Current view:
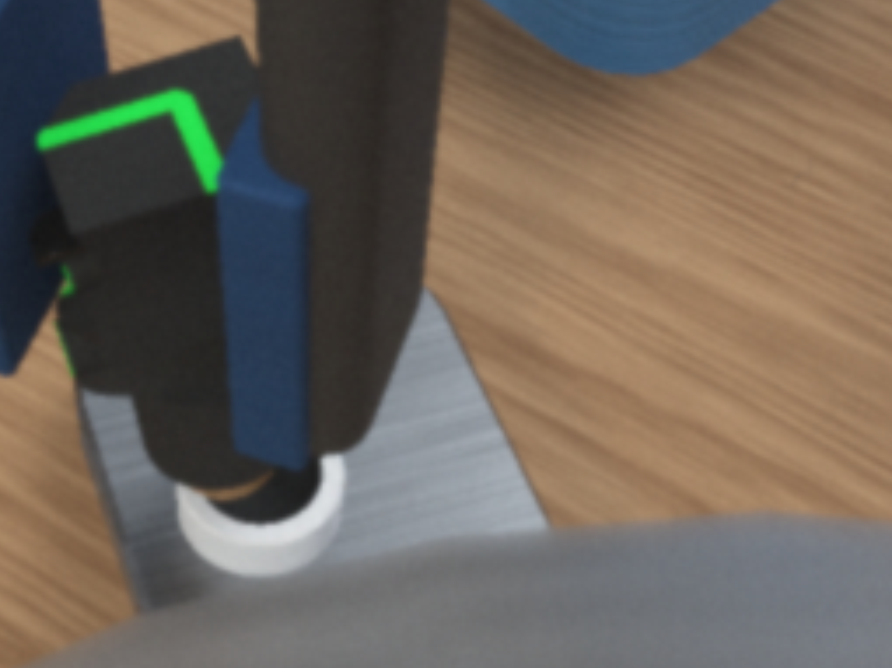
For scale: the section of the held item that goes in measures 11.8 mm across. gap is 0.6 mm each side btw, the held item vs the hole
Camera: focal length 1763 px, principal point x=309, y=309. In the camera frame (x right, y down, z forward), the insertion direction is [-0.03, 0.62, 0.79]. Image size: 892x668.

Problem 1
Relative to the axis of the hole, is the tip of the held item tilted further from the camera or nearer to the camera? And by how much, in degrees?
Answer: Nearer, 1 degree
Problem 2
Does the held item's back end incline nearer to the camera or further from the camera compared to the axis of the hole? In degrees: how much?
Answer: Further, 1 degree
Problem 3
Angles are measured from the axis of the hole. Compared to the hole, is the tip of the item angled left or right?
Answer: Right.
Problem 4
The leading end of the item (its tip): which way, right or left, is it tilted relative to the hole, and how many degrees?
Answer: Right, 6°
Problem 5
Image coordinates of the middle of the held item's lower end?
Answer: x=227, y=459
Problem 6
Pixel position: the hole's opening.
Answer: x=260, y=471
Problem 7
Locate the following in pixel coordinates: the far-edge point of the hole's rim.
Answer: x=259, y=421
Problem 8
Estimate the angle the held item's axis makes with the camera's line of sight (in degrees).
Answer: 35 degrees
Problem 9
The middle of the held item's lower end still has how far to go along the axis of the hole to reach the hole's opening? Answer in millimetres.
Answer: 2 mm
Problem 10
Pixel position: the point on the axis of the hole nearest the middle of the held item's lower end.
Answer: x=260, y=459
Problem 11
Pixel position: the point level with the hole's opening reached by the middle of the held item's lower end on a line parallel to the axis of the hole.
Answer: x=227, y=470
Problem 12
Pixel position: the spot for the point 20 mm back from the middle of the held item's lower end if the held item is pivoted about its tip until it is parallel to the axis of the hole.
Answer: x=225, y=345
